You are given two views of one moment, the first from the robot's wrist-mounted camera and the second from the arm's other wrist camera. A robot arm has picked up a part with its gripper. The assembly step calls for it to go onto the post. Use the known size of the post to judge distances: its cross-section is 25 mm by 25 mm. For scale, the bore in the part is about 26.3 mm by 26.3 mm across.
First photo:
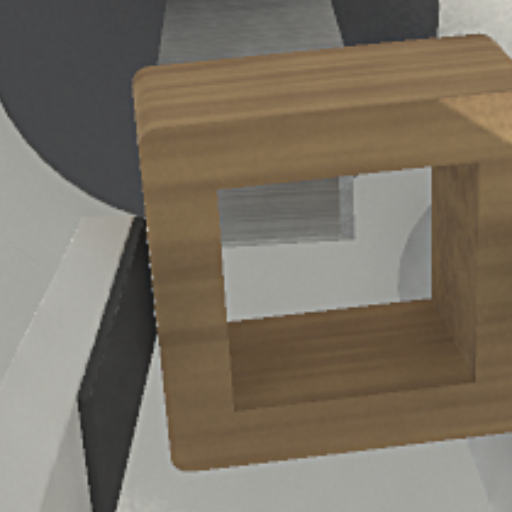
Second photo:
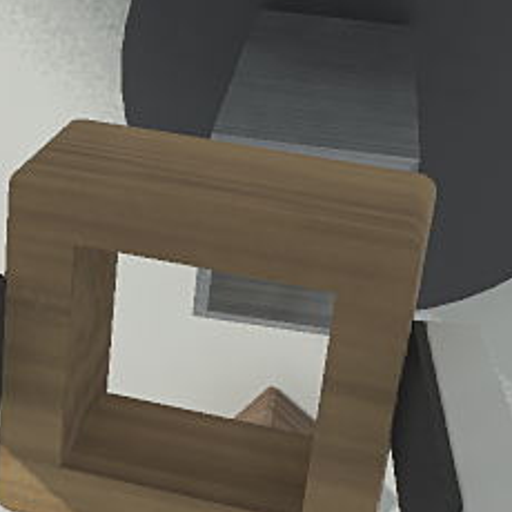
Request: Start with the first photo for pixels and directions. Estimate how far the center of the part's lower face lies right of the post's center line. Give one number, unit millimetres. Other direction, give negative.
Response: 7
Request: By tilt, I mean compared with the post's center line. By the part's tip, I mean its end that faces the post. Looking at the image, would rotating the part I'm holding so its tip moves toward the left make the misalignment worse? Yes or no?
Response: Yes
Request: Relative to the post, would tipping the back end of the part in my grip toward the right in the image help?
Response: No
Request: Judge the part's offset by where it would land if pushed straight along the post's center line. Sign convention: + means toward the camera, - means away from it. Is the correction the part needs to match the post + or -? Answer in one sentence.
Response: The correction is -.
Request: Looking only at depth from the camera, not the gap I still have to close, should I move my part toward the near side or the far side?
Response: Toward the far side.
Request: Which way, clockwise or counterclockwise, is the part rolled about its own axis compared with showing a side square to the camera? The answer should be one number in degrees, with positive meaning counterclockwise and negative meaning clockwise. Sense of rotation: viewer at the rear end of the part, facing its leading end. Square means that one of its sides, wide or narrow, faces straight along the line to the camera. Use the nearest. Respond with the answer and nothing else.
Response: -18
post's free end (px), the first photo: [258, 167]
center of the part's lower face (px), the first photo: [321, 213]
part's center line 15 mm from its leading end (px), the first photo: [347, 277]
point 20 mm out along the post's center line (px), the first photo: [263, 240]
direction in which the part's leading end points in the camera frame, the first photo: [-0.10, -0.38, 0.92]
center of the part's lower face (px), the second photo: [226, 314]
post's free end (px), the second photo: [300, 247]
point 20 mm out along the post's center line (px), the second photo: [288, 318]
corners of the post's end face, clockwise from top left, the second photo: [224, 156], [400, 178], [373, 335], [207, 311]
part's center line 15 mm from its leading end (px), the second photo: [195, 373]
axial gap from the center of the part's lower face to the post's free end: 18 mm
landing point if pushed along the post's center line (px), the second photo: [242, 252]
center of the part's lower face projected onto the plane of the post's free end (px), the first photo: [310, 152]
